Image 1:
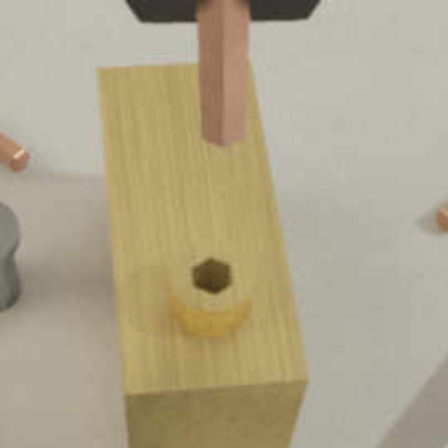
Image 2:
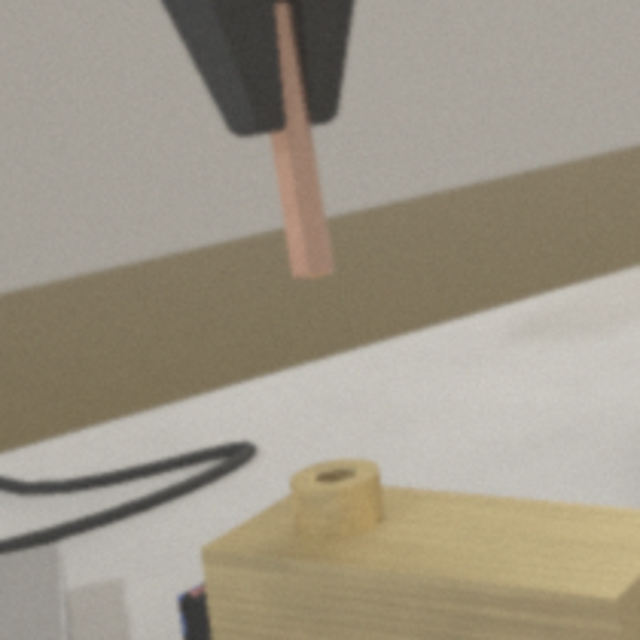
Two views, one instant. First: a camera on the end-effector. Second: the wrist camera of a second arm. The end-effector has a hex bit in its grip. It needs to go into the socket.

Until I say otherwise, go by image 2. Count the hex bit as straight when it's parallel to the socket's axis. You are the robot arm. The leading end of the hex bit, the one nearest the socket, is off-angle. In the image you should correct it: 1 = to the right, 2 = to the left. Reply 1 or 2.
2
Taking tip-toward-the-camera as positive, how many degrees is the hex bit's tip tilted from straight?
6 degrees
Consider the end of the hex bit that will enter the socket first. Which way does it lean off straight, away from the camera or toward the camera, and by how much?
Toward the camera, 6°
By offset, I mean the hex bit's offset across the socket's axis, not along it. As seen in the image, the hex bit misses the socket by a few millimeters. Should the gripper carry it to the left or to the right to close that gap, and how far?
To the left, 0.6 mm
